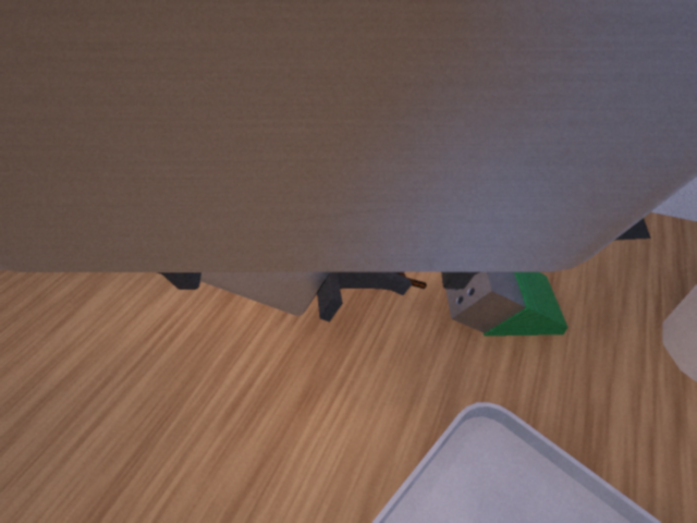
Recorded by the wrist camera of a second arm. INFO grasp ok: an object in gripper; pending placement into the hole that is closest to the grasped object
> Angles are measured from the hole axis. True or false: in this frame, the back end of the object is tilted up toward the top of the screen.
False
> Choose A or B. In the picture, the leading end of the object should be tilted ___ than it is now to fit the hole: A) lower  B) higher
A
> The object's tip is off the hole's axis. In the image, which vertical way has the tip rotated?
Up
